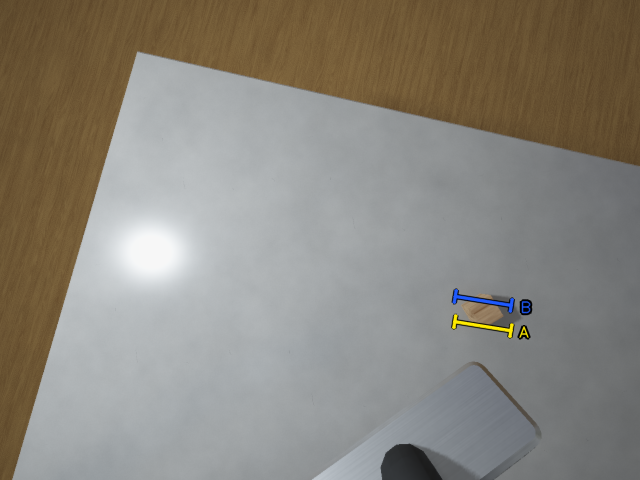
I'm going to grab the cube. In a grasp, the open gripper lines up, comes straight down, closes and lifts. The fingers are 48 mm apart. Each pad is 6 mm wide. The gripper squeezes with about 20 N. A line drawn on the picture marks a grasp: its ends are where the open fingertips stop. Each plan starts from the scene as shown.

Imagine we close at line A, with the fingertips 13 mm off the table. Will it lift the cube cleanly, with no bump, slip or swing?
No.

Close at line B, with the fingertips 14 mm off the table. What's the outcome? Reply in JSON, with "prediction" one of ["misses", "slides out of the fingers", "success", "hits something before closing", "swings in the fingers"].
{"prediction": "slides out of the fingers"}
